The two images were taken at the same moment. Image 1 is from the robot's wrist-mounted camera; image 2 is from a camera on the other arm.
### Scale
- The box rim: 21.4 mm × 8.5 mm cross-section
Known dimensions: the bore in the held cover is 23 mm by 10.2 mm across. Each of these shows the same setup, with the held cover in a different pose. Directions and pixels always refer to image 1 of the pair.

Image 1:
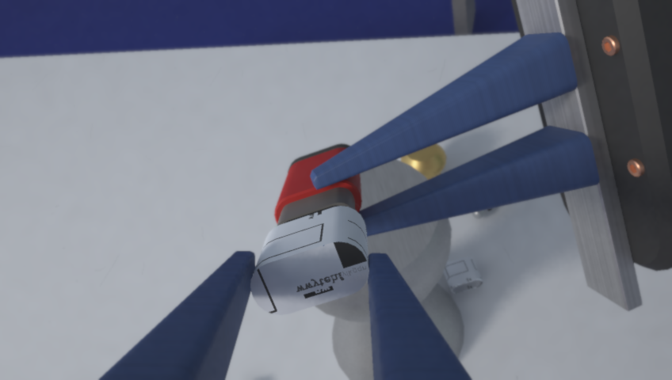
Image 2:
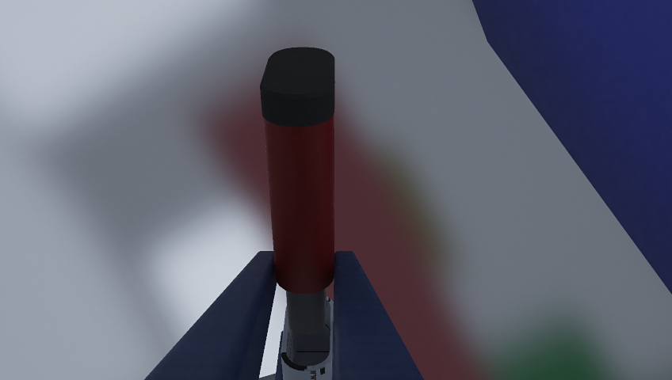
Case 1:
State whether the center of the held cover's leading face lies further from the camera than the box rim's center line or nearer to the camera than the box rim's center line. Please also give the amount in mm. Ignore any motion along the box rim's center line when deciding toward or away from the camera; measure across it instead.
0.2 mm nearer
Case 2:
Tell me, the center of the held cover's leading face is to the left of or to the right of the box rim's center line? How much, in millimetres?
0.5 mm right
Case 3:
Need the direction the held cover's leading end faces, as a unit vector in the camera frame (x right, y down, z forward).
[0.02, -0.31, 0.95]
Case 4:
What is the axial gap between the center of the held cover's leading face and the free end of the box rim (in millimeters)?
8.4

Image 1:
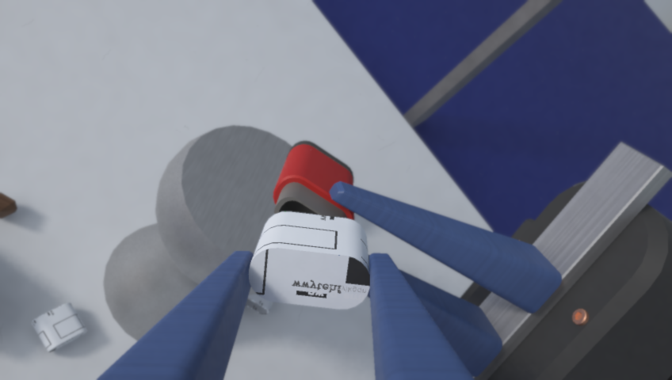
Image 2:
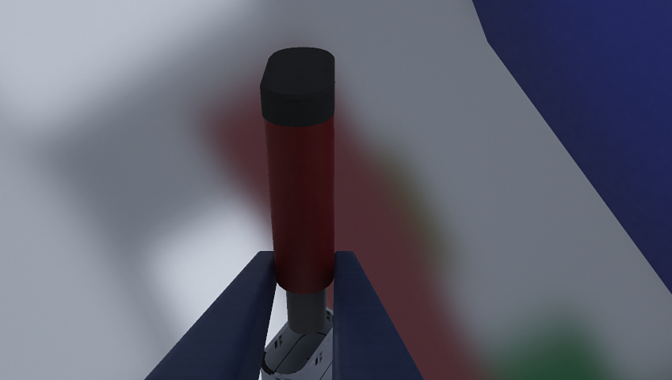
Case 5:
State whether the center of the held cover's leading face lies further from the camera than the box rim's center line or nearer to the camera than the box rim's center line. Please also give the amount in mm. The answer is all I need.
1.6 mm nearer
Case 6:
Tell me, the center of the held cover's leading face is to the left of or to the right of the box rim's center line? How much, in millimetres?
1.5 mm right
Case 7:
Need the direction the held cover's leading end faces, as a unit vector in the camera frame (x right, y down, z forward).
[0.01, -0.31, 0.95]
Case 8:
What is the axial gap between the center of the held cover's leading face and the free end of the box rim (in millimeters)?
11.8
